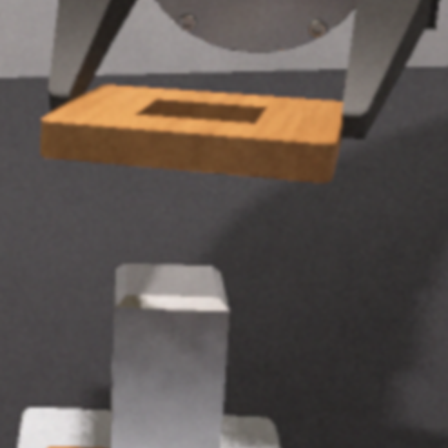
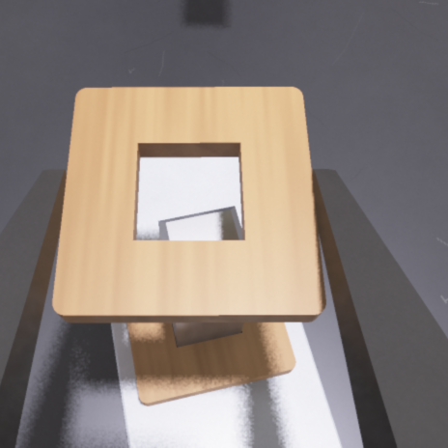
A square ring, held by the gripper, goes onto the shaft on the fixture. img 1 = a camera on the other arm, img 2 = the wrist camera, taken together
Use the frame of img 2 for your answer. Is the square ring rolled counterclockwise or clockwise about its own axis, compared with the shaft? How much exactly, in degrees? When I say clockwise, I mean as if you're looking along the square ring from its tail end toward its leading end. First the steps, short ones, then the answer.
Across its leading end, its midline runs from [71, 203] to [307, 202]
Matched to the shaft, that would run from [71, 226] to [302, 179]
So it's rolled about 12° clockwise
So: clockwise, 12 degrees
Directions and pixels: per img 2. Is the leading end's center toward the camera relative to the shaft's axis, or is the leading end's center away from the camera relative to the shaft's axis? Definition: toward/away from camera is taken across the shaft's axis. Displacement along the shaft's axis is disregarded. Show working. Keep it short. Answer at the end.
Img 2: leading end at [189, 202], shaft at [206, 246]
Img 1: leading end at [200, 145], shaft at [170, 280]
Let g be the gap along the axis, d the offset away from img 2's camera, and s the offset to the right in img 2
s ≈ -4.5 mm
In img 2 it looks 9.6 mm out along the axis: 0.39 g + 0.92 d + 0.03 s = 9.6
In img 1 it looks 27.9 mm out along the axis: 0.94 g - 0.34 d + 0.07 s = 27.9
Solving: g = 29.3 mm, d = -1.9 mm
So: toward
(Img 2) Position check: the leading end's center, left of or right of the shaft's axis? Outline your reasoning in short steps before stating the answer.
Leading end at [189, 202], shaft at [206, 246]
Gap along the axis ≈ 29.4 mm
Pushed straight on, it lands at [189, 252]
Its miss has a component of 16.5 px left
Scale that way ≈ 3.64 px/mm
Offset = 16.5 / 3.64 = 4.5 mm
So: left
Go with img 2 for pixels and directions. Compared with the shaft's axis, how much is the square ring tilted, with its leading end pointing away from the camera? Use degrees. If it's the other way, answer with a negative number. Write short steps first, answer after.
If it were straight, the square ring would be seen about 27° from end-on
It's seen about 24° from end-on
Its tail end leans 27 - 24 = 3° toward the camera, so its leading end points away from the camera
So: 3
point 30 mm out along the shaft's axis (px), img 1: [176, 143]
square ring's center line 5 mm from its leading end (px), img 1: [202, 121]
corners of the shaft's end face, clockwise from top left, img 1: [125, 263], [211, 266], [218, 297], [125, 294]
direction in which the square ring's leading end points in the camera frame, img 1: [-0.03, 0.97, 0.25]
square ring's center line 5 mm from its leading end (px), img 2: [189, 193]
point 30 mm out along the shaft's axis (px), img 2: [209, 194]
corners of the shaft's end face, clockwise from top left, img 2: [165, 222], [230, 209], [248, 271], [179, 285]
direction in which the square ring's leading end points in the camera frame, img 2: [0.01, 0.47, 0.88]
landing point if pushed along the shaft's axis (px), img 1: [193, 279]
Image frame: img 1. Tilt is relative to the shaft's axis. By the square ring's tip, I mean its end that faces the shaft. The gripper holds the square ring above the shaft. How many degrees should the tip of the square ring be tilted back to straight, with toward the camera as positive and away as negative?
-4°
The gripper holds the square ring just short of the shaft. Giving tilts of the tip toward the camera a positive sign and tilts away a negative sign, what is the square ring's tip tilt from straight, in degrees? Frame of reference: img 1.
+4°
